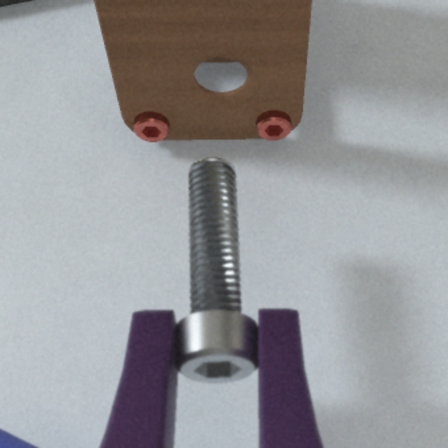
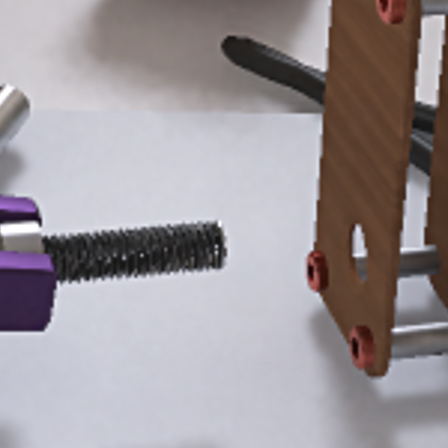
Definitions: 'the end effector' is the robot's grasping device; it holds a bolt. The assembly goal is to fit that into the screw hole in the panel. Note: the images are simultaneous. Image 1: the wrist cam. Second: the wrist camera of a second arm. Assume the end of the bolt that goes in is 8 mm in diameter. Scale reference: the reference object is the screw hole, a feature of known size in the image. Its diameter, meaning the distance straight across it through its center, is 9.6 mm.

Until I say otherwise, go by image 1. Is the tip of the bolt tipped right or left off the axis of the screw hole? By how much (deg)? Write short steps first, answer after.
Tip at (212, 171)
30 mm back along its center line: (216, 336)
If it were straight, that would be at (213, 338)
The difference has a component of 3.9 px right
At about 6.72 px/mm, that's 3.9 / 6.72 = 0.6 mm
Its tail end leans asin(0.6 / 30) = 1° that way, so its tip points left
Answer: Left, 1°
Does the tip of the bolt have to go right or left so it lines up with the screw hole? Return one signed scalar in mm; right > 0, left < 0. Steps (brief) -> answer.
Tip at (212, 171), screw hole at (220, 81)
Gap along the axis ≈ 21.6 mm
Pushed straight in, it lands at (211, 68)
Its miss has a component of 9.1 px left
Scale that way ≈ 5.66 px/mm
Offset = 9.1 / 5.66 = 1.6 mm
Answer: 1.6
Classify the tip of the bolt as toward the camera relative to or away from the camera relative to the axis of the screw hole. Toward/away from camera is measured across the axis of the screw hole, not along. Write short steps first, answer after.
Image 1: tip at (212, 171), screw hole at (220, 81)
Image 2: tip at (219, 245), screw hole at (352, 253)
Let g be the gap along the axis, d the offset away from image 1's camera, and s the offset to the right in image 1
s ≈ -1.6 mm
In image 1 it looks 14.0 mm out along the axis: 0.74 g + 0.67 d = 14.0
In image 2 it looks -3.3 mm across the axis (down is positive): 0.83 d + 0.56 s = -3.3
Solving: g = 21.5 mm, d = -2.9 mm
Answer: Toward
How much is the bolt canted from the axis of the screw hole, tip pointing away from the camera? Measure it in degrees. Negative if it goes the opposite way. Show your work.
If it were straight, the bolt would be seen about 54° from end-on
It's seen about 53° from end-on
Its tail end leans 54 - 53 = 1° toward the camera, so its tip points away from the camera
Answer: 1
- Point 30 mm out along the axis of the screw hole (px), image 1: (222, 224)
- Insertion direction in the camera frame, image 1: [-0.04, -0.92, 0.38]
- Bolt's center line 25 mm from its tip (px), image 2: (62, 259)
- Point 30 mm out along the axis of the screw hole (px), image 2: (169, 271)
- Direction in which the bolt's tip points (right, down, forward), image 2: [0.97, -0.06, 0.25]
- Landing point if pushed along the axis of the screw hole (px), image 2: (351, 232)
